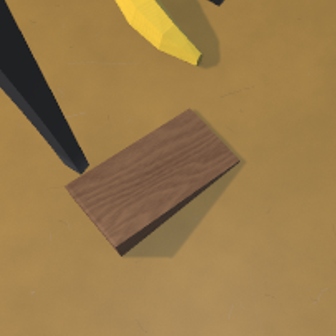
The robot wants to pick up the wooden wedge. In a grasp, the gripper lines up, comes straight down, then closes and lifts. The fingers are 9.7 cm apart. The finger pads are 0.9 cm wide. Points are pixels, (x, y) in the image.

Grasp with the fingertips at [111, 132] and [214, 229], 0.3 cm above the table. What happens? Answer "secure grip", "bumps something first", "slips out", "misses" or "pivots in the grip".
secure grip
